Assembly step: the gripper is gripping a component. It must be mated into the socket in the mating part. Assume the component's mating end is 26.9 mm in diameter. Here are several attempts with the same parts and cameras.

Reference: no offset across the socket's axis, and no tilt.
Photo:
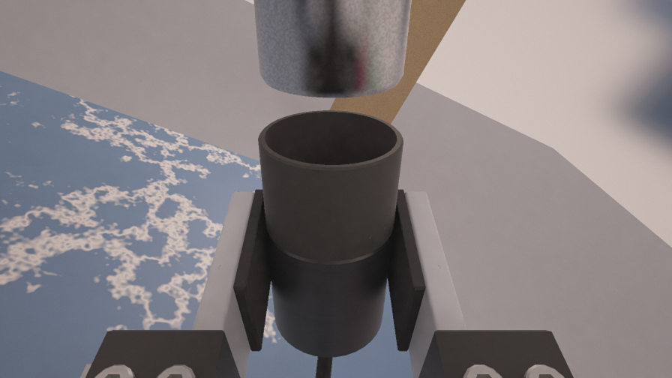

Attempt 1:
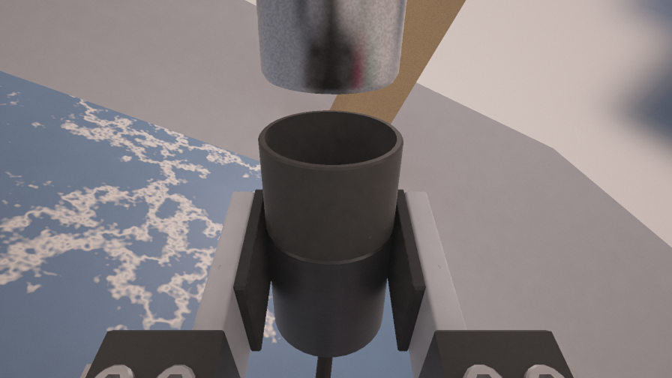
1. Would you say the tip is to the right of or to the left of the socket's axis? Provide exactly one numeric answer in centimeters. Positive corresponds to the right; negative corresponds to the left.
-0.03
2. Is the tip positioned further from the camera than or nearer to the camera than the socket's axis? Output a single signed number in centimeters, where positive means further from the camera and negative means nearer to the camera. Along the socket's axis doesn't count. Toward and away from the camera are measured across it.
0.33
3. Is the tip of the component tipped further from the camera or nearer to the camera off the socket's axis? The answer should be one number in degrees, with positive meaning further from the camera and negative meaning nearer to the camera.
0.1
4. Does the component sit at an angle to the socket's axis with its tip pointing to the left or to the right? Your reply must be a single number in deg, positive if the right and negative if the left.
-0.5

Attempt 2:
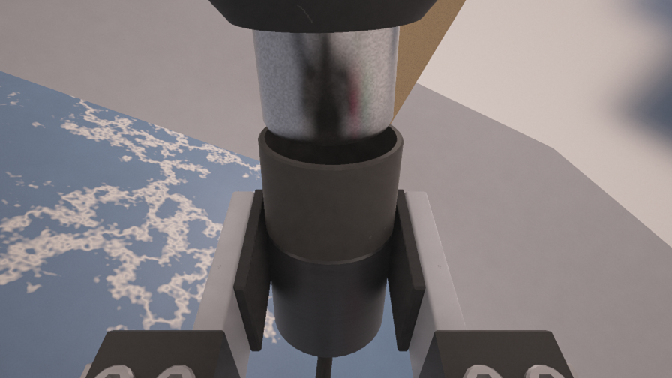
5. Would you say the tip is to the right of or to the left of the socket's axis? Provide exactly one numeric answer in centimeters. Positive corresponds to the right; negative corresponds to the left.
-0.06
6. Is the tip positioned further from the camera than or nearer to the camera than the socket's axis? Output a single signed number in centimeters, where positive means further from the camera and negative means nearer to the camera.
0.27
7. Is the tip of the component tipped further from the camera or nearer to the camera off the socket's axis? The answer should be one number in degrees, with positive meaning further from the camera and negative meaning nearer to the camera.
1.5
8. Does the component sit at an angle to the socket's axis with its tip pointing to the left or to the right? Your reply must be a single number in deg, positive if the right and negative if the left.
1.7

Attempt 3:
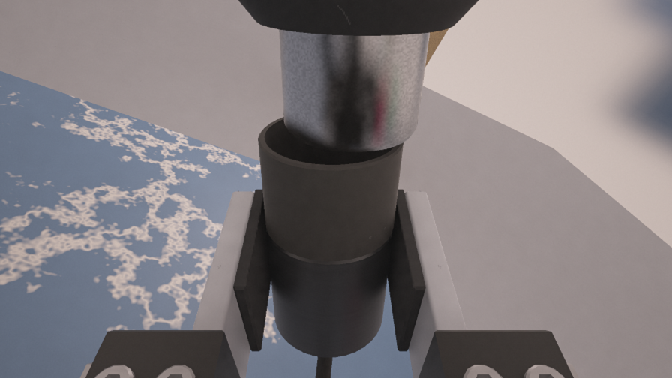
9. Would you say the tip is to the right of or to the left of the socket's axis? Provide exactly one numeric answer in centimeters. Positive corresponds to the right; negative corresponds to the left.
0.39
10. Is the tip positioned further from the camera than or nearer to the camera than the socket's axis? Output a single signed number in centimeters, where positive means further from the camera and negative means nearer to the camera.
0.09
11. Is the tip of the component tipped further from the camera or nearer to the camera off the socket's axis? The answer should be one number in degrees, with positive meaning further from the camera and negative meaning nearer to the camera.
0.0
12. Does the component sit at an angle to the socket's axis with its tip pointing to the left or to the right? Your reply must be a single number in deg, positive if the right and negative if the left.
0.0

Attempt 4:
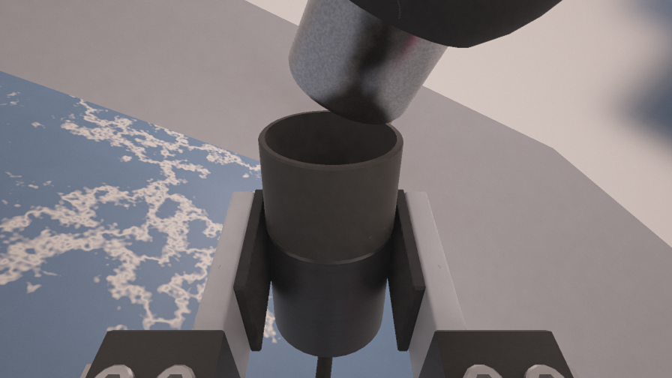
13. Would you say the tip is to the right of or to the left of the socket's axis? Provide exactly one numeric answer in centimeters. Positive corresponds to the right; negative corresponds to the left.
0.31
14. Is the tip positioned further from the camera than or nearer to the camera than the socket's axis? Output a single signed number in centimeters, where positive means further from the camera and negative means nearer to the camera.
0.73
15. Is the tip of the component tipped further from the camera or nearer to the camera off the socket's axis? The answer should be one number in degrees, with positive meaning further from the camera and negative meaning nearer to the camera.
14.6
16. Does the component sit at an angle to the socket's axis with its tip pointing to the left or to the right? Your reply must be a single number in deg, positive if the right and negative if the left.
-22.3

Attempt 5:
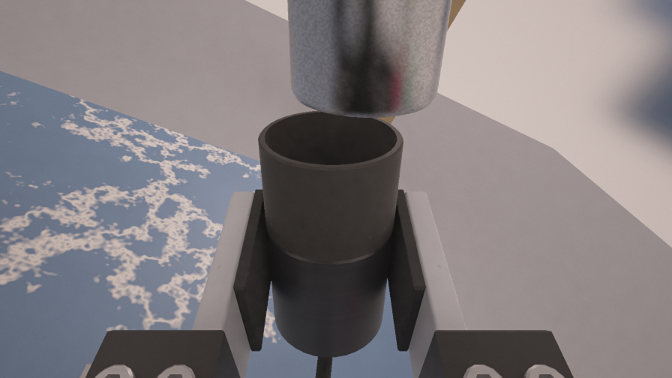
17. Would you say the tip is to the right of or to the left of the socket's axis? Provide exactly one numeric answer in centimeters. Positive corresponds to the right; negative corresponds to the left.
0.61
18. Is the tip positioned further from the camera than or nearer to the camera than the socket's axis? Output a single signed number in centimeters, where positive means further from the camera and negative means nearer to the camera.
-0.21
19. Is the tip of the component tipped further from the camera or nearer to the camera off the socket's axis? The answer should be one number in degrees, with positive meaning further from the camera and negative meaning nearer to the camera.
0.0
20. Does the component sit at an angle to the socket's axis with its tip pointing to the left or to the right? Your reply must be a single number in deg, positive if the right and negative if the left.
0.0

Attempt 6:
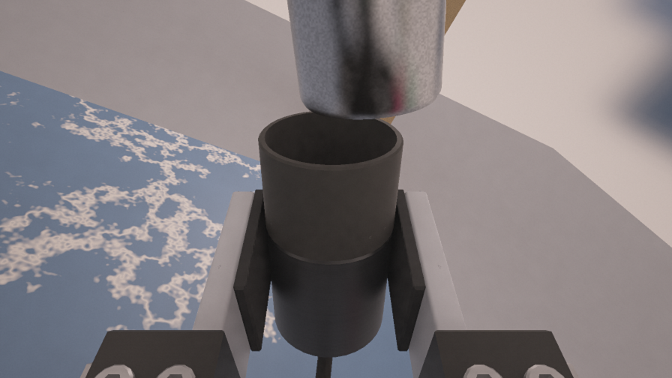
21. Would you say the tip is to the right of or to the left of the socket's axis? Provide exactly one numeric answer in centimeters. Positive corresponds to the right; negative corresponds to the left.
0.74
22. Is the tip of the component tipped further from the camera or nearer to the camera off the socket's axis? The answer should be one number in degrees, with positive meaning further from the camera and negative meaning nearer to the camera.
-0.4
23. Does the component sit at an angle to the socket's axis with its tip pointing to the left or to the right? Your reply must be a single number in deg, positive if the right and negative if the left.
6.0

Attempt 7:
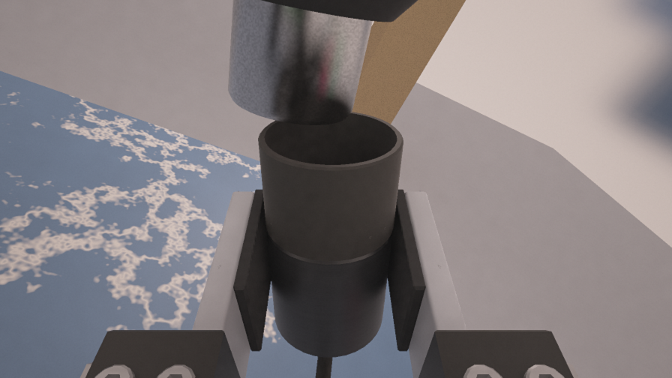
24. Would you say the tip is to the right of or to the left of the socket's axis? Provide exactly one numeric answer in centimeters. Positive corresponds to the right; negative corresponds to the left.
-0.83
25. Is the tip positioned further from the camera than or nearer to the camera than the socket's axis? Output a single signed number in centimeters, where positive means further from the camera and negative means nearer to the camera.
0.78
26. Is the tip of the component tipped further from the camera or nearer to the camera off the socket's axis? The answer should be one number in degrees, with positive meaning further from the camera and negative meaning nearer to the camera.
-1.0
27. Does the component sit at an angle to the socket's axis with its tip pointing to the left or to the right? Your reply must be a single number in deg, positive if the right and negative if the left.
-10.2
